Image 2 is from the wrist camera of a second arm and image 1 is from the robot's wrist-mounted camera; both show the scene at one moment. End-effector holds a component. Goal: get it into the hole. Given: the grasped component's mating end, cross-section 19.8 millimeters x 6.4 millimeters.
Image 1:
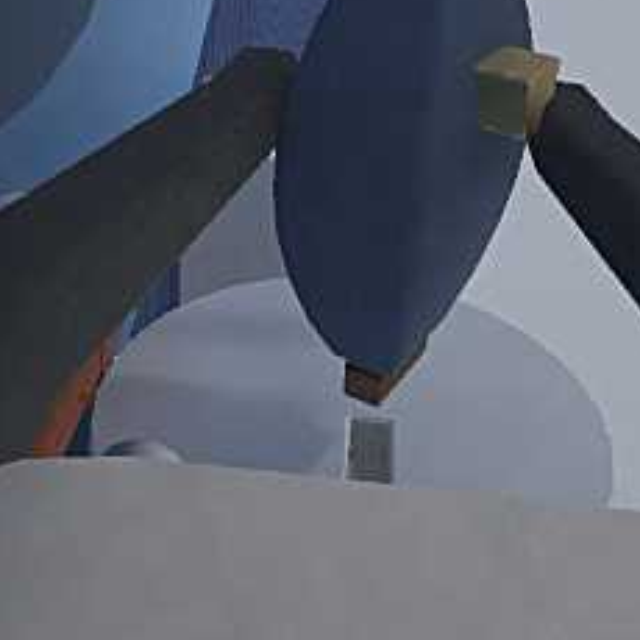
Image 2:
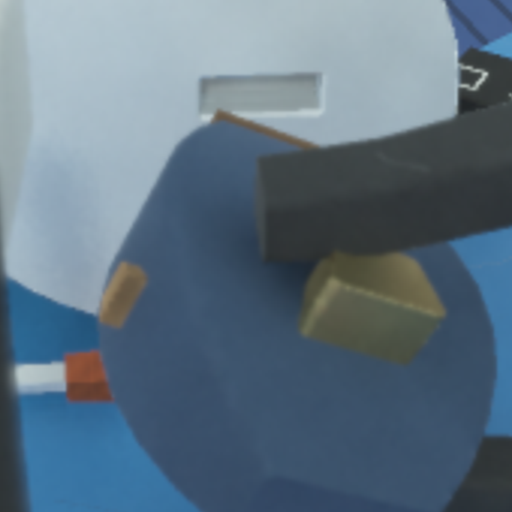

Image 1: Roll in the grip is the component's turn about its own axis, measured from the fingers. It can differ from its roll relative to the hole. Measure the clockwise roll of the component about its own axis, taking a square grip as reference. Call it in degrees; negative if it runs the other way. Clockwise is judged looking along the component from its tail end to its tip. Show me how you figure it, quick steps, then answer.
Across its tip, its midline runs from (370, 366) to (401, 379)
Square in the fingers, that would run from (368, 371) to (403, 374)
So it's rolled about 25° clockwise
=> 25
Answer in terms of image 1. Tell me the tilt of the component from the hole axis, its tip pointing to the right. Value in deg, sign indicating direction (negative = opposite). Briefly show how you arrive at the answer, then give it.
Tip at (385, 372)
50 mm back along its center line: (419, 99)
If it were straight, that would be at (421, 100)
The difference has a component of 2.6 px to the left
At about 6.24 px/mm, that's 2.6 / 6.24 = 0.4 mm
Its tail end leans asin(0.4 / 50) = 0° that way
=> 0
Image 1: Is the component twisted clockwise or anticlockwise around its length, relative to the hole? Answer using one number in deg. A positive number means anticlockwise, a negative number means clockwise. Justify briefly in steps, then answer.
Across its tip, its midline runs from (370, 366) to (401, 379)
Matched to the hole, that would run from (368, 371) to (403, 374)
So it's rolled about 25° clockwise
=> -25
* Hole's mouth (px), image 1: (369, 456)
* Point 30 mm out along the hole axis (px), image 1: (388, 303)
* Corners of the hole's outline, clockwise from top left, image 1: (350, 416), (390, 421), (389, 501), (345, 497)
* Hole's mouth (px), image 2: (261, 96)
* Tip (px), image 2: (263, 142)
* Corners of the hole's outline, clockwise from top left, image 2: (201, 80), (322, 75), (320, 111), (201, 116)
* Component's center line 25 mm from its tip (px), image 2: (281, 239)
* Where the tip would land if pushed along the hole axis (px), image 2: (253, 91)
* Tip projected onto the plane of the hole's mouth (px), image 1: (375, 452)
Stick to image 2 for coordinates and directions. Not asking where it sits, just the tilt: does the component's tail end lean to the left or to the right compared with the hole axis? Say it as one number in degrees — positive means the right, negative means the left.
0
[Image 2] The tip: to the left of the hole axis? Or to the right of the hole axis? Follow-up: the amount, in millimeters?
Left, 1.2 mm
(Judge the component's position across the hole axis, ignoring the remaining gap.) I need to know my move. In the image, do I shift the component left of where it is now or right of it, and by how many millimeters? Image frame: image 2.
Right of it, 1.2 mm
